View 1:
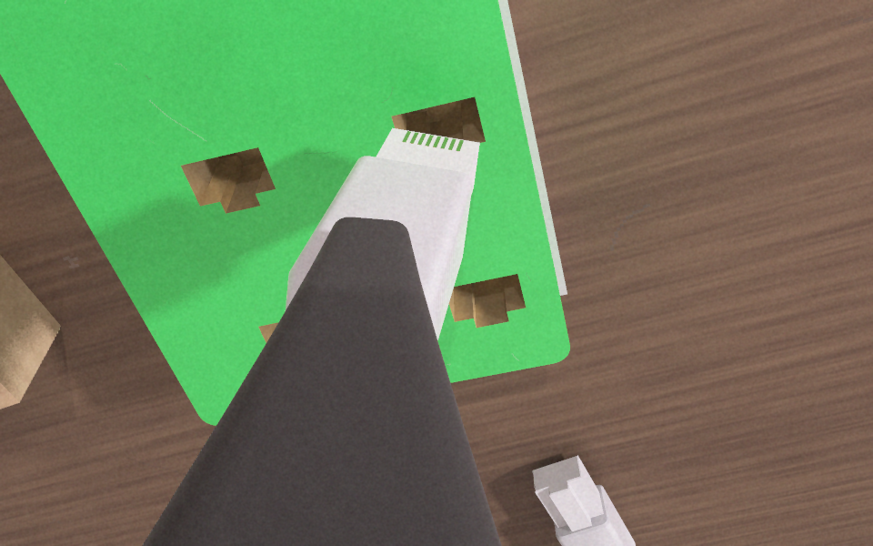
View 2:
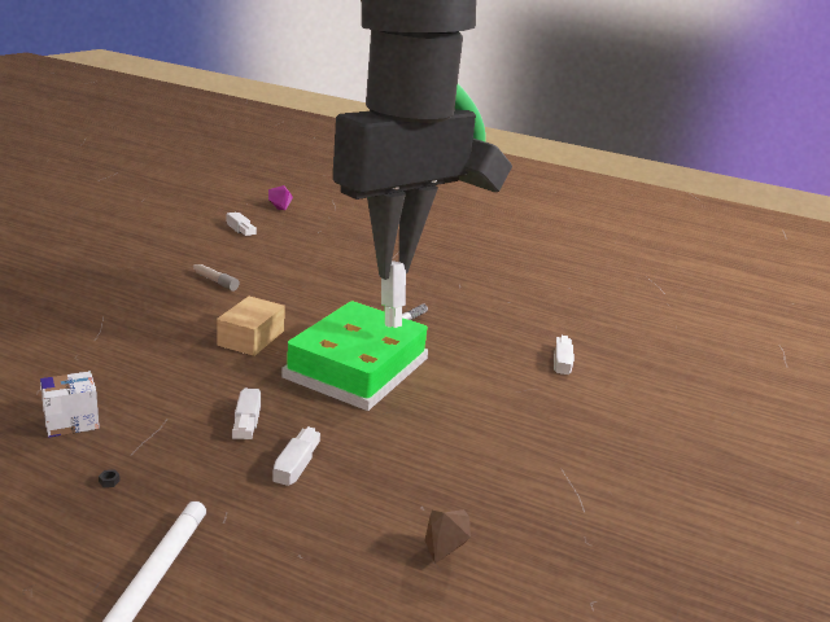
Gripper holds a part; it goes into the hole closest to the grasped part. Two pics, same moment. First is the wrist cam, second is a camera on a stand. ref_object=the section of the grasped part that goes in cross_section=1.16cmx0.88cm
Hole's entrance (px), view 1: (438, 129)
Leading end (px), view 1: (433, 157)
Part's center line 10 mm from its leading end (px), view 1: (419, 191)
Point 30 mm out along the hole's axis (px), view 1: (440, 245)
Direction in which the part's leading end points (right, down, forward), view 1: [0.17, -0.52, 0.84]
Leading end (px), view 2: (393, 325)
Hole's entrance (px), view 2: (390, 340)
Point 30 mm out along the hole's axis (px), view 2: (394, 303)
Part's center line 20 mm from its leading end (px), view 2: (393, 298)
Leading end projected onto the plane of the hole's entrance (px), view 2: (391, 339)
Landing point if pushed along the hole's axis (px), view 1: (433, 117)

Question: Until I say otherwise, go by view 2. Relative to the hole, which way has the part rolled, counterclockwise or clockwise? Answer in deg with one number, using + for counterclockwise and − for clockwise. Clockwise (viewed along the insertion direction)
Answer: -20

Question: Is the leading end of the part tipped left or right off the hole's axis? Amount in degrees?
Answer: 5 degrees right

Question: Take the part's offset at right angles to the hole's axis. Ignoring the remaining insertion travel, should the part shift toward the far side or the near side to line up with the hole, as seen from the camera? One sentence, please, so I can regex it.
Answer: It should shift toward the near side.

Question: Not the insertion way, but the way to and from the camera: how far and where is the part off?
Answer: 1.9 mm too far from the camera

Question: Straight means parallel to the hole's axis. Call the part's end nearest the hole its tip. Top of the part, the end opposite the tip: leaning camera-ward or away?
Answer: Away

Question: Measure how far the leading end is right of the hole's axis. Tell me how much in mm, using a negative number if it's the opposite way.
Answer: +0.6

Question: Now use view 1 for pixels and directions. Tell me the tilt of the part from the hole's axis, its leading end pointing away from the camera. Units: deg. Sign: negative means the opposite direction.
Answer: +4

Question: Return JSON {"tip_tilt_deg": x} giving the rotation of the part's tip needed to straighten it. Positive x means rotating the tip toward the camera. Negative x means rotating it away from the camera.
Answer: {"tip_tilt_deg": 4}
